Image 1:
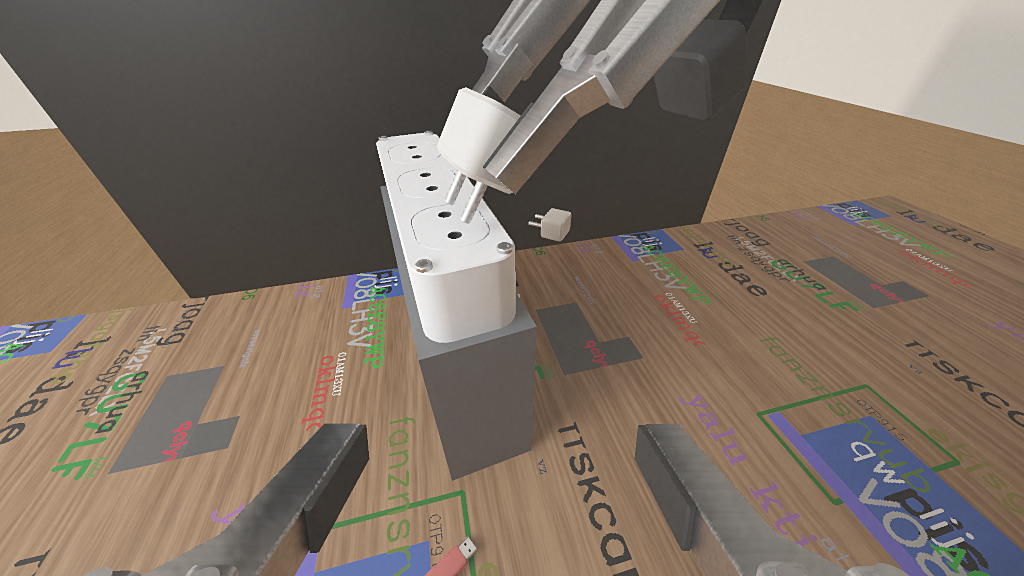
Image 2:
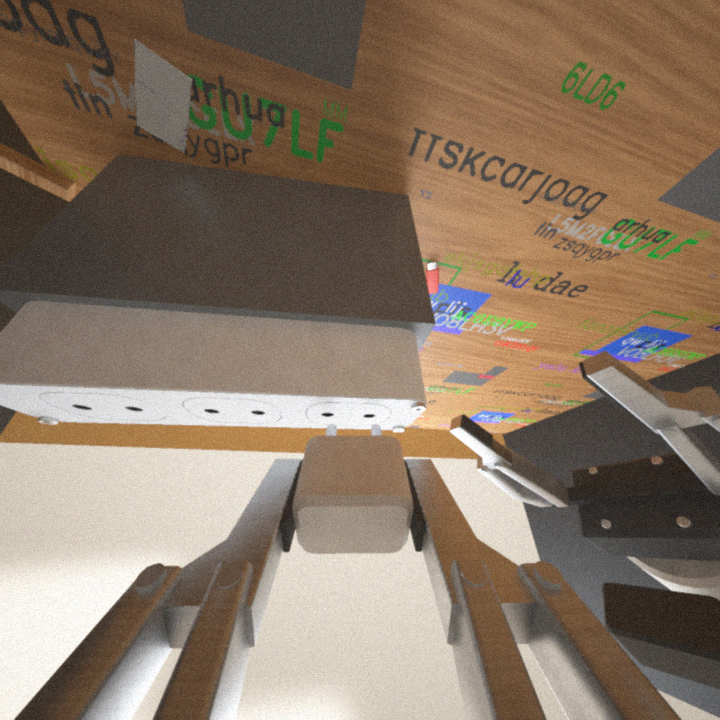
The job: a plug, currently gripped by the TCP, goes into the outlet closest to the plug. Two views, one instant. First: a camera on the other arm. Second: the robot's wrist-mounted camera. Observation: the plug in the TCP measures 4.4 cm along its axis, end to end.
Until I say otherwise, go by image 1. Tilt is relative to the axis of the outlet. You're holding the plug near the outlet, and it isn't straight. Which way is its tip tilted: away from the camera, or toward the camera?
toward

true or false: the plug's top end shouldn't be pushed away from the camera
true

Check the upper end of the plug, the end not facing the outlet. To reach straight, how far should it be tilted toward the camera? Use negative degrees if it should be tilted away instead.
11°

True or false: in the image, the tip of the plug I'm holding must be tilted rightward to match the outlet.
True

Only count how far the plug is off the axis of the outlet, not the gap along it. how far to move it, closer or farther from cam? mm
farther, 1.5 mm

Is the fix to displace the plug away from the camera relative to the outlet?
Yes

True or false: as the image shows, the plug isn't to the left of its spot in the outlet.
True
